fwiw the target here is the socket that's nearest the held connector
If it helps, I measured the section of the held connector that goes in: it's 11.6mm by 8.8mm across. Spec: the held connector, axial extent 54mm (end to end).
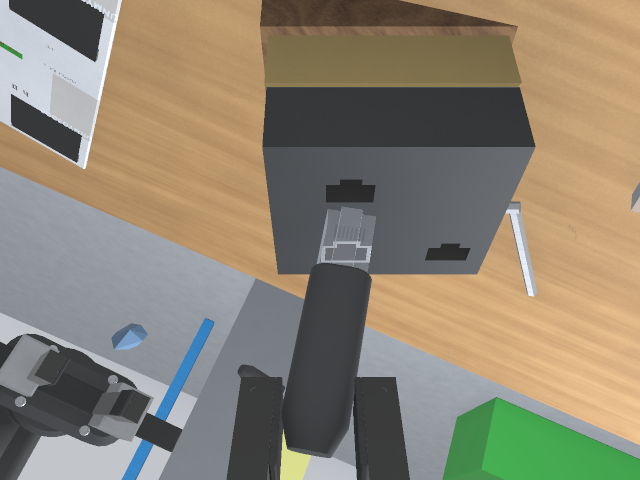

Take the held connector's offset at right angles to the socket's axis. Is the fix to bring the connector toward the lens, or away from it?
Toward the lens, 0.8 mm.

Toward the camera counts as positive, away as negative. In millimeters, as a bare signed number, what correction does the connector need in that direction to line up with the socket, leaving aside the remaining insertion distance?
0.8

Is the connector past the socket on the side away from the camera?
Yes

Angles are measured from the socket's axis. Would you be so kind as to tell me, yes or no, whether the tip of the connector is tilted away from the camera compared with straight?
No

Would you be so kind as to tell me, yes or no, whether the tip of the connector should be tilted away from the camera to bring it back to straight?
Yes

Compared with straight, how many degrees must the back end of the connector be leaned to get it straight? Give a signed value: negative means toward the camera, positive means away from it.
-5°

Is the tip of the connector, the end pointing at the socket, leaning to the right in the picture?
Yes
